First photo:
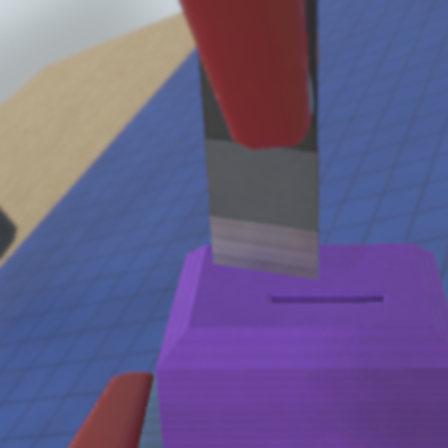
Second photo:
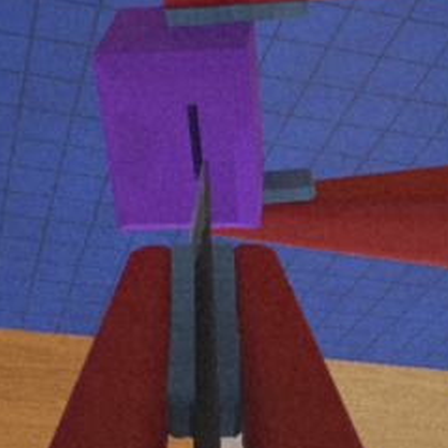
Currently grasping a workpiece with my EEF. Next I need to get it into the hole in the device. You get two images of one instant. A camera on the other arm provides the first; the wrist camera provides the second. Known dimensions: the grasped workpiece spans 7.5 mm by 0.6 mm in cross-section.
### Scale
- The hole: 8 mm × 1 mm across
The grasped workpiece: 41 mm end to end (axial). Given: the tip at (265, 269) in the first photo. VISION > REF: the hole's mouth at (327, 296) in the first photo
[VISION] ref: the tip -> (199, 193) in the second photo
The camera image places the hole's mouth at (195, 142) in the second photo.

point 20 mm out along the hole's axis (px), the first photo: (328, 19)
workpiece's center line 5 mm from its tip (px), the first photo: (263, 209)
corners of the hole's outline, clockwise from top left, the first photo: (271, 292), (383, 292), (384, 299), (271, 300)
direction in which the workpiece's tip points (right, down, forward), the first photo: [0.01, 0.87, 0.49]
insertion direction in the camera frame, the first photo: [0.00, 0.92, 0.39]
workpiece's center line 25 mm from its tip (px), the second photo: (204, 386)
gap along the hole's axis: 2.4 mm
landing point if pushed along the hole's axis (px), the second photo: (201, 180)
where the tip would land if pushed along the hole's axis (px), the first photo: (266, 298)

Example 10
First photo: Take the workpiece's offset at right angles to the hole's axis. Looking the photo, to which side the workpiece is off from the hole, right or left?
Left

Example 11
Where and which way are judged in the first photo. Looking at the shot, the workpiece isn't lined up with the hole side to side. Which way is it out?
Left

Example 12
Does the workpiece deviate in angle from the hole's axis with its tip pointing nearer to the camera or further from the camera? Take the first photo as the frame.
further

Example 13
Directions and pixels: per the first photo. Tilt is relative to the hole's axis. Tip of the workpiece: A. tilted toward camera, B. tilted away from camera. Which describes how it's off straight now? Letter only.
B

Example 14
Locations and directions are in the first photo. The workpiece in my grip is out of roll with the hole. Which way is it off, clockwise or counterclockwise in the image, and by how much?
Clockwise, by 15°.

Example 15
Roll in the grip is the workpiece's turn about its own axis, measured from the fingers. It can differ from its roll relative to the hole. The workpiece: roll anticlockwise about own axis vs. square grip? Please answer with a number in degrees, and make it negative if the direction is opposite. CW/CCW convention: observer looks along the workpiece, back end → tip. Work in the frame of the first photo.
-11
